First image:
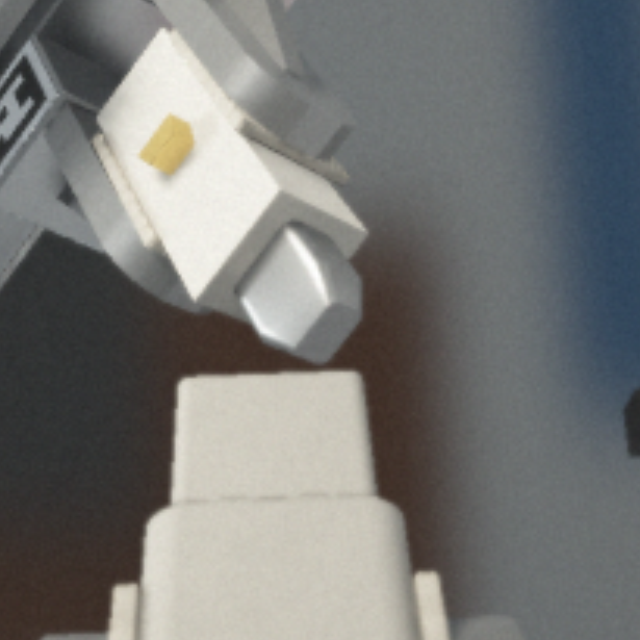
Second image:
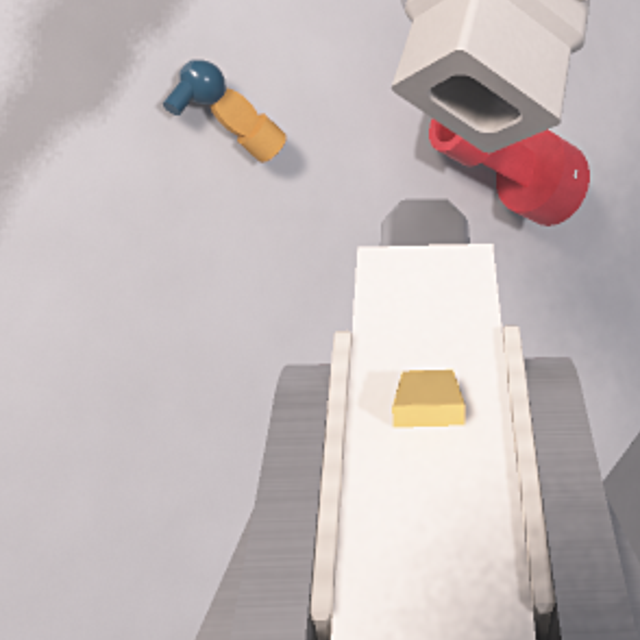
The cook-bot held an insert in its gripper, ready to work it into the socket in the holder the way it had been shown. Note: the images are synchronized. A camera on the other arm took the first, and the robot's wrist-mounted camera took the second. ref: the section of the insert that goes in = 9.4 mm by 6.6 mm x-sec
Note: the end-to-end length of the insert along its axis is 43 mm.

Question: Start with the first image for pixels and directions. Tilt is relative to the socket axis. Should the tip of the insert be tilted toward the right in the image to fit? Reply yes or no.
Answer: no
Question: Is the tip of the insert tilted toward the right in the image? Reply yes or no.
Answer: yes
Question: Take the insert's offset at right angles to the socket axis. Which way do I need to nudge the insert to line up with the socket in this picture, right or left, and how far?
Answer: Left, 5 mm
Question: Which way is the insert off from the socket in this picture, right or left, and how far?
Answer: Right, 5 mm
